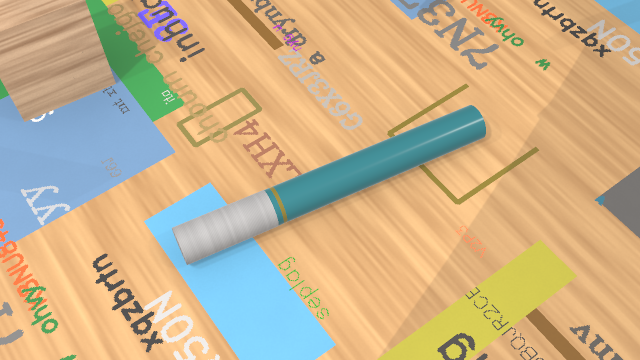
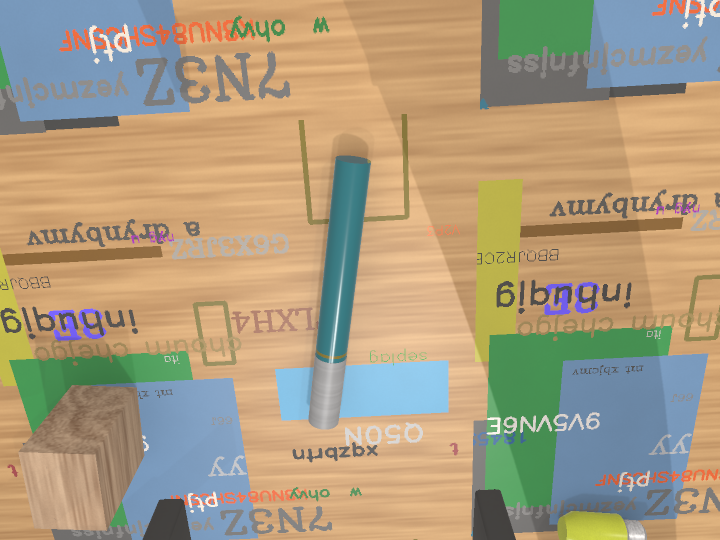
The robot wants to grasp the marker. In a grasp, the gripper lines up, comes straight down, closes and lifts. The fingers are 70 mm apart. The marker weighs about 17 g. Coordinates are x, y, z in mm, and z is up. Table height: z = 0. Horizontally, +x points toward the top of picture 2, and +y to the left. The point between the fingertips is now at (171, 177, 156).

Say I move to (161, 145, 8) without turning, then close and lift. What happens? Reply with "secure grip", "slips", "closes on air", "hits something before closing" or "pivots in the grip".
hits something before closing
